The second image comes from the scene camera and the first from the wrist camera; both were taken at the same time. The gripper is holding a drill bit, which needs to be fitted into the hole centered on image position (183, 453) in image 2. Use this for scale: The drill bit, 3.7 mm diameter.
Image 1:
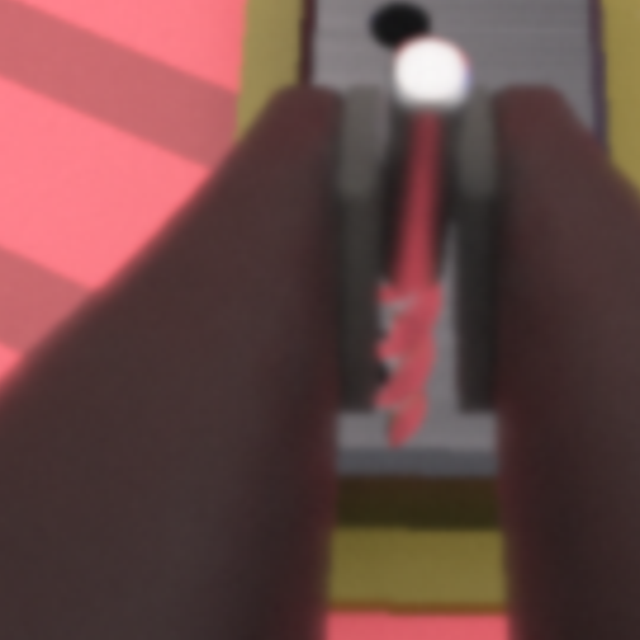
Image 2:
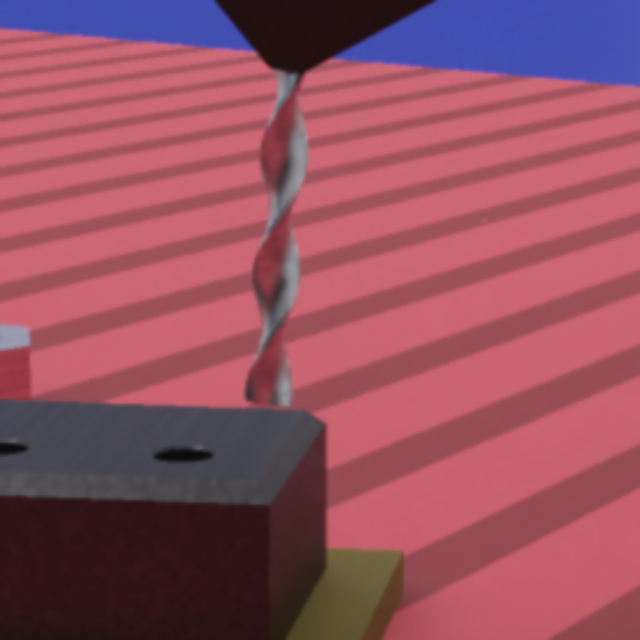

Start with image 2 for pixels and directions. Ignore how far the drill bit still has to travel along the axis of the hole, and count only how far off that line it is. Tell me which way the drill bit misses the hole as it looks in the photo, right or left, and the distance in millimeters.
Right, 6.4 millimeters
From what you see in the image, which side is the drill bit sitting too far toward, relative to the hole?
The right
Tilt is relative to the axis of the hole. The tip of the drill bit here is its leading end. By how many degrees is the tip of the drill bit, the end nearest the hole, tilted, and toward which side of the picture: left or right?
4° to the left
